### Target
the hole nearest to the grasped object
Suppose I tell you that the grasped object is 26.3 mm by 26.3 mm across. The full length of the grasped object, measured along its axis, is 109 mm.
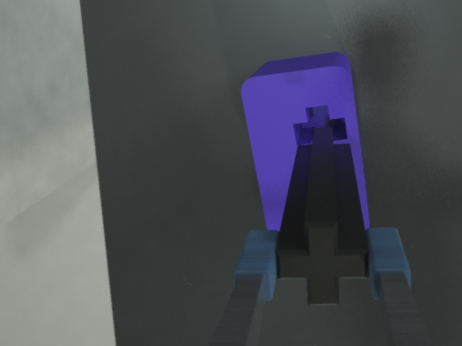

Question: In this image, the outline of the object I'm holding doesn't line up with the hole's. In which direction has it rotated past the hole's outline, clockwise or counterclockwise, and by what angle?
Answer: Clockwise, 6°.
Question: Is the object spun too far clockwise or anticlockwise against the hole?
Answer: clockwise
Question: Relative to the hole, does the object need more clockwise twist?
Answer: No.
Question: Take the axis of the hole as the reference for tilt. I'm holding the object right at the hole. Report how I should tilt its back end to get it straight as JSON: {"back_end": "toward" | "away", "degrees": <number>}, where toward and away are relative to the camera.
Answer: {"back_end": "away", "degrees": 3}
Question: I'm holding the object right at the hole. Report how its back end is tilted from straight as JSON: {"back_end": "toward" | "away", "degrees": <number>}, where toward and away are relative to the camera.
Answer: {"back_end": "toward", "degrees": 3}
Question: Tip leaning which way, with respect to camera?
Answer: Away from the camera.
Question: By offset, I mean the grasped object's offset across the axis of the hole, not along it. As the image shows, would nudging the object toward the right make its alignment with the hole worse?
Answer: Yes
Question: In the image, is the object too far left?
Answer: No
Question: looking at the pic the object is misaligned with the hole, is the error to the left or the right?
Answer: to the right
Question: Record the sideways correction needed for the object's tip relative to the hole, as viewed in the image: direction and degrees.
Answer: Right, 2°
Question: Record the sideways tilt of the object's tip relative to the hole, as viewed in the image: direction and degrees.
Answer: Left, 2°
